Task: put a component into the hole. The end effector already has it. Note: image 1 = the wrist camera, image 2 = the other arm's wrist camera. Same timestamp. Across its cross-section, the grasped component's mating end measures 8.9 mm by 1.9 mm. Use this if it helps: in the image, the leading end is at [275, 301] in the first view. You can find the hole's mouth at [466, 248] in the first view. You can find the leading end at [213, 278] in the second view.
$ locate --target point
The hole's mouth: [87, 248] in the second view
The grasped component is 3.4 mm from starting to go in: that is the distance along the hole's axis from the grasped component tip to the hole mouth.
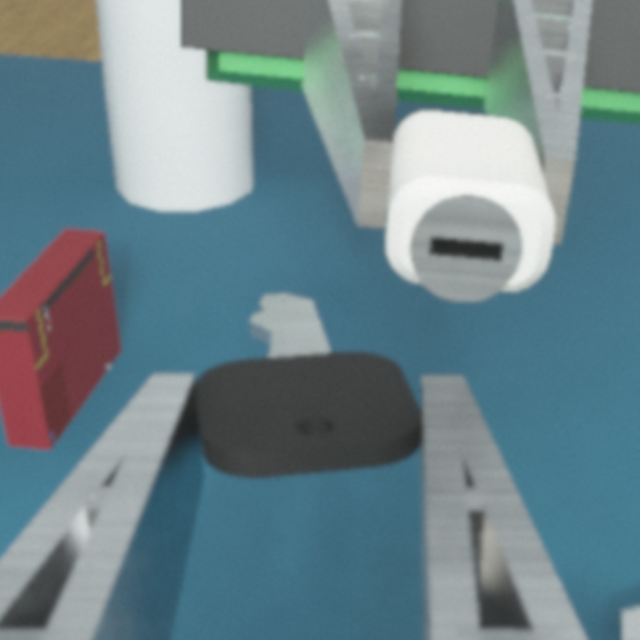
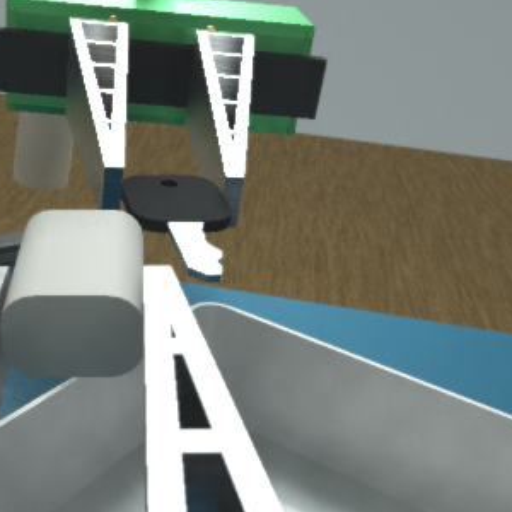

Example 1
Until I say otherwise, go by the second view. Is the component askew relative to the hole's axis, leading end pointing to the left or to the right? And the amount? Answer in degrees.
11 degrees right

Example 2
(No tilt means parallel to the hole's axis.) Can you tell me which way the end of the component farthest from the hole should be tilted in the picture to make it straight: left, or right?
Right

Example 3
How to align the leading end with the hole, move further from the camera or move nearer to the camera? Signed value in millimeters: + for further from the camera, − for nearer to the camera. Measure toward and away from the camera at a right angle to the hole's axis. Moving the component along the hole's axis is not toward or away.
-9.2

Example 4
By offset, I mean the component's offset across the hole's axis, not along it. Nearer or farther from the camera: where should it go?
nearer

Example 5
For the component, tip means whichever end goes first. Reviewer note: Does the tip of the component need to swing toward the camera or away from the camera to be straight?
The tip needs to swing 4° toward the camera.

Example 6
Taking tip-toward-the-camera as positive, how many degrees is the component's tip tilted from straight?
-4 degrees

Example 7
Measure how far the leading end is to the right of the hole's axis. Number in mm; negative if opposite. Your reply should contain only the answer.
23.7

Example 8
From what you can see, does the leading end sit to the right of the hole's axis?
yes

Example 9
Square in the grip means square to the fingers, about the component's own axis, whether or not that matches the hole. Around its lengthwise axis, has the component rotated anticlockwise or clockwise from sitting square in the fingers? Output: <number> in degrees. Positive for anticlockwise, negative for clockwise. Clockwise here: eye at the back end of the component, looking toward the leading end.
0
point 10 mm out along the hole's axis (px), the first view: [469, 279]
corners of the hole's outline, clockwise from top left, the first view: [430, 235], [504, 242], [501, 261], [428, 254]
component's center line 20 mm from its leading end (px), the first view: [293, 363]
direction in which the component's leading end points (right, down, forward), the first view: [-0.20, -0.48, 0.86]
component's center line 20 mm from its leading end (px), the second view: [188, 228]
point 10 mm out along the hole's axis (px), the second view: [89, 225]
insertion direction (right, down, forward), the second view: [0.00, 0.54, -0.84]
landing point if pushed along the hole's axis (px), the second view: [215, 287]
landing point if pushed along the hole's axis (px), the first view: [277, 290]

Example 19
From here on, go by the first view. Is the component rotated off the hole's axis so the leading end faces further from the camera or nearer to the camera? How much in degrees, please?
3 degrees further

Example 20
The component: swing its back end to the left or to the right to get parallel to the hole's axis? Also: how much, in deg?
11 degrees left
